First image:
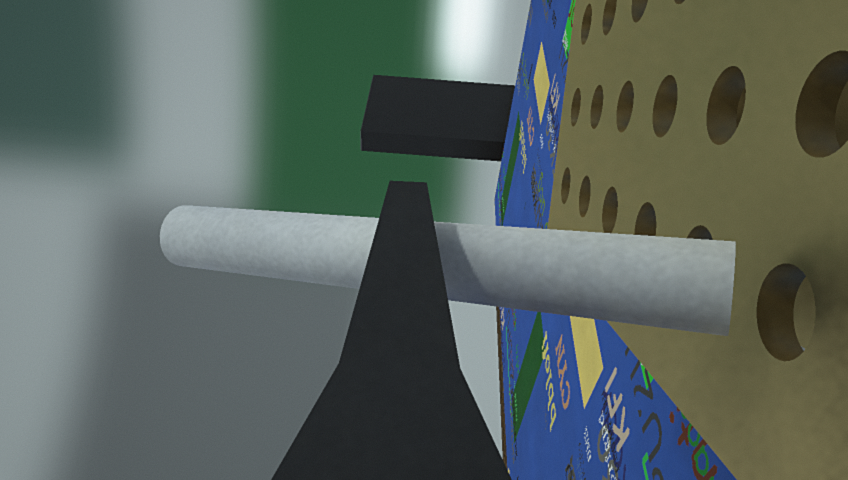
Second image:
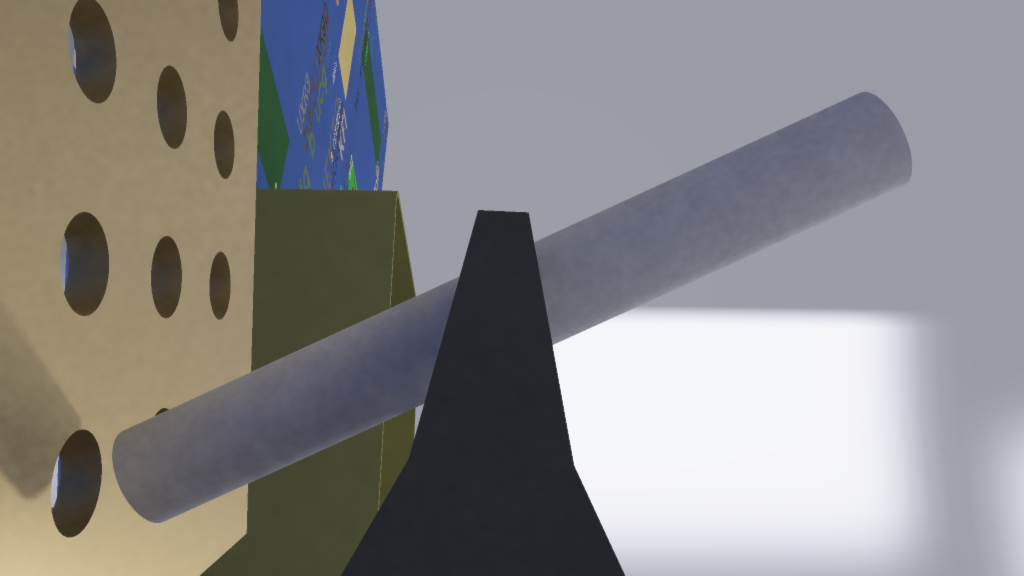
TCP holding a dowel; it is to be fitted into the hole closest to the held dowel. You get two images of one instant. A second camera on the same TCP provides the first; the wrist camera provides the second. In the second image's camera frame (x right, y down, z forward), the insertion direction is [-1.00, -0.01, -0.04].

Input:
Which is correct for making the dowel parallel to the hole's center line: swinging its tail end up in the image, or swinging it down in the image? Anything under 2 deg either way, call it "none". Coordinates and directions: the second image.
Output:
down

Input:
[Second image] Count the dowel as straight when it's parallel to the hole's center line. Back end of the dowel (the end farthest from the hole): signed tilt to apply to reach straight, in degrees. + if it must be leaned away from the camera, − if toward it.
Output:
10°

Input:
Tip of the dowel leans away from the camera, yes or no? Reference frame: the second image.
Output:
Yes

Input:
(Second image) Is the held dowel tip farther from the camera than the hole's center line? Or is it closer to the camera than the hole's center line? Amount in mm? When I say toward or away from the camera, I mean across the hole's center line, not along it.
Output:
1.7 mm farther

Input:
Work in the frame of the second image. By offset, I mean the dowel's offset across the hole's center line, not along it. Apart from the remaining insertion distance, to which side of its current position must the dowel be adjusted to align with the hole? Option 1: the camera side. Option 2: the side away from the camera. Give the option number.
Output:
1

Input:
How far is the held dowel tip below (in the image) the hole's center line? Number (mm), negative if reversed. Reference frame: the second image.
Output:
-0.7

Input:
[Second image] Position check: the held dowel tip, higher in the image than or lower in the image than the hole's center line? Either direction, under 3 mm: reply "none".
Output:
none
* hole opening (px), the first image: [783, 311]
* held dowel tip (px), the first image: [731, 288]
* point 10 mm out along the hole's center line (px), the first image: [681, 303]
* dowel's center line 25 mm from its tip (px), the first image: [490, 265]
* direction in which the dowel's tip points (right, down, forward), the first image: [0.89, 0.07, -0.45]
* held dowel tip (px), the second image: [145, 475]
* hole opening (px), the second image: [77, 482]
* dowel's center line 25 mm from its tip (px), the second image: [387, 364]
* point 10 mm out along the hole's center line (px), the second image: [189, 483]
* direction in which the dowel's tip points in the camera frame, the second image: [-0.91, 0.42, 0.03]
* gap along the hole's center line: 5.3 mm
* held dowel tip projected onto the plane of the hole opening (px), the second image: [87, 475]
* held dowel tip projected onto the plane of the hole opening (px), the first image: [785, 293]

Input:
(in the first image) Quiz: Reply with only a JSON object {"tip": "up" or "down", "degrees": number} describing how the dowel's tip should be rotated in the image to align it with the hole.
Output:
{"tip": "up", "degrees": 2}

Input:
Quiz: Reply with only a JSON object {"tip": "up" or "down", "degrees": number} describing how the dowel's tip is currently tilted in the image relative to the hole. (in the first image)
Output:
{"tip": "down", "degrees": 2}

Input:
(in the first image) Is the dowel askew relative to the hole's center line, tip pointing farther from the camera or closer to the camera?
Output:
closer

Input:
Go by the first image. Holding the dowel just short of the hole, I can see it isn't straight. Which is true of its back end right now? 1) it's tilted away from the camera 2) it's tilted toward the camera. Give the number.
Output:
1
